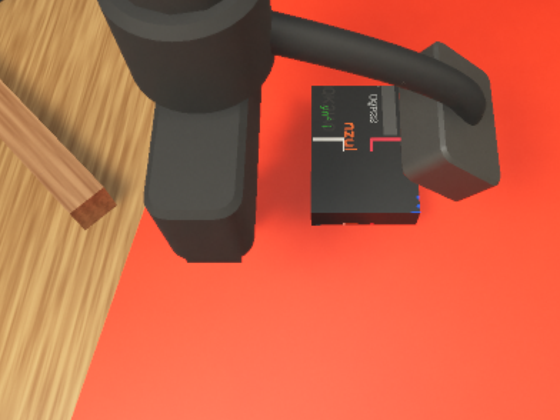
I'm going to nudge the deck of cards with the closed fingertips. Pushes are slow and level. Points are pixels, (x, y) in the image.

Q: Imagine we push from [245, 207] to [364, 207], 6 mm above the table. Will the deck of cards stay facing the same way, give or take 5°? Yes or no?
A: No
